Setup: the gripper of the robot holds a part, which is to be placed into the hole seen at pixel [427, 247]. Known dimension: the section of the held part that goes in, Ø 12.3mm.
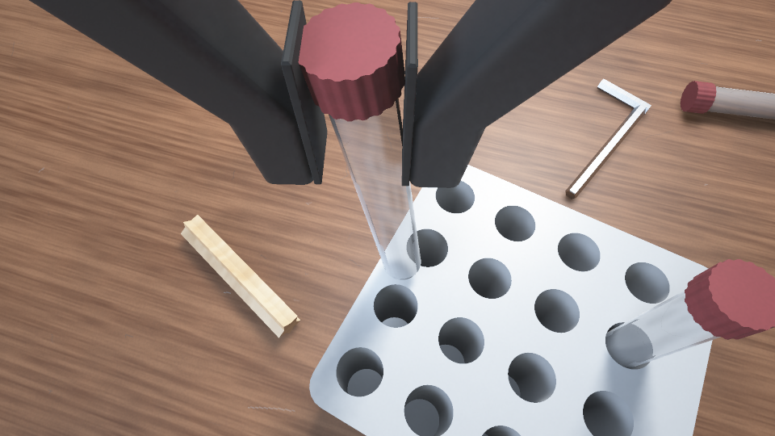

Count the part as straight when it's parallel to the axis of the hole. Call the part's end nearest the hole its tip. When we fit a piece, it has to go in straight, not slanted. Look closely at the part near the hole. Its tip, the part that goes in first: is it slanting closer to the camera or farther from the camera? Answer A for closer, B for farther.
B
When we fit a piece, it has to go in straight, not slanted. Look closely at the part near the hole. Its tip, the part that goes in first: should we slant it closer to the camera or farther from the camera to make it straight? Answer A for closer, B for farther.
A
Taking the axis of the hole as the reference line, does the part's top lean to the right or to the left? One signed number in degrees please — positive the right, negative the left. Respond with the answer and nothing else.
-6
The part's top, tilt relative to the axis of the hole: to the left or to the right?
left
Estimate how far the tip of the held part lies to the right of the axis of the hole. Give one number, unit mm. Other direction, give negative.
-7.6
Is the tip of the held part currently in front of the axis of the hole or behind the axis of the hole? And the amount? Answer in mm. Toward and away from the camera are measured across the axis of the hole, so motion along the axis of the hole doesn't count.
8.5 mm in front
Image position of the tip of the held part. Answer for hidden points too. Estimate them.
(402, 262)
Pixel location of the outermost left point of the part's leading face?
(385, 261)
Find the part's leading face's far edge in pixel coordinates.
(404, 247)
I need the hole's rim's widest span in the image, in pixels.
42
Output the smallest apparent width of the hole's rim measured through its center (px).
38
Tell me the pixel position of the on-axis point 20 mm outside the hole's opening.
(432, 221)
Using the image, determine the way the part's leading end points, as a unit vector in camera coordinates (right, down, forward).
[0.11, 0.43, 0.90]
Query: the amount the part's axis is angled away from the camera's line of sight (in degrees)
20
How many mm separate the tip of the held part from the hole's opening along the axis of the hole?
4.0 mm
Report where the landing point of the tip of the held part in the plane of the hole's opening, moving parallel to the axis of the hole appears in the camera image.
(402, 267)
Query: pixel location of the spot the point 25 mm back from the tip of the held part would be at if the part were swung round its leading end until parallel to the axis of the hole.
(404, 229)
